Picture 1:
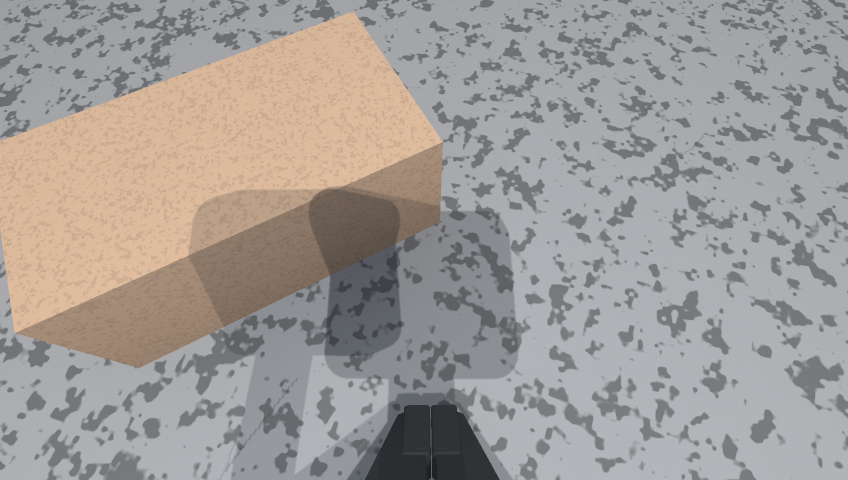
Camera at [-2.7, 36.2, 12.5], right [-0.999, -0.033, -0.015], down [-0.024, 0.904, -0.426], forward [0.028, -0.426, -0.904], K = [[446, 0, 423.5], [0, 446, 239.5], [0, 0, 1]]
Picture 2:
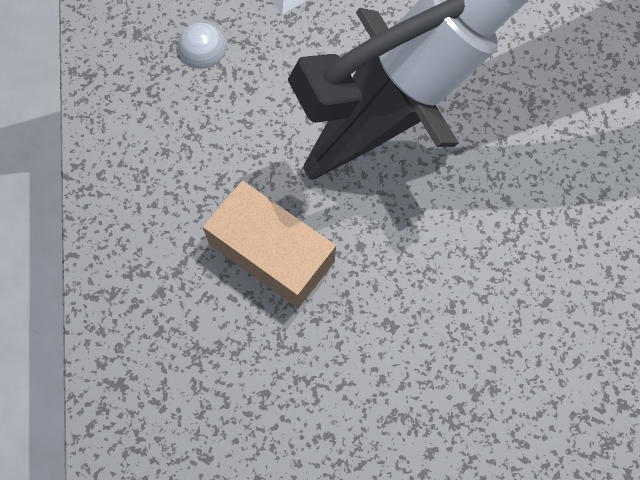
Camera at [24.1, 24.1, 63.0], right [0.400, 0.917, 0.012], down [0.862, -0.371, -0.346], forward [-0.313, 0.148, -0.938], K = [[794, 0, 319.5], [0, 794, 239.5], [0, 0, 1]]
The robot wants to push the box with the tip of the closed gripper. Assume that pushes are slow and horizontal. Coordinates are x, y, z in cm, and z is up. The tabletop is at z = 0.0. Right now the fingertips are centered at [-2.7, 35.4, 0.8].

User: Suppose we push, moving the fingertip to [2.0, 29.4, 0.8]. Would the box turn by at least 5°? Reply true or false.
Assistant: true

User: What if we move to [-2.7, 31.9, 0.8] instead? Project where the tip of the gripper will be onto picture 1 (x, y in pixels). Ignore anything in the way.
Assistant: [434, 281]

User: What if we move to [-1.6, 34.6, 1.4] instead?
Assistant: [386, 377]

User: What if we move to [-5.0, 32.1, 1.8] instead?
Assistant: [526, 275]
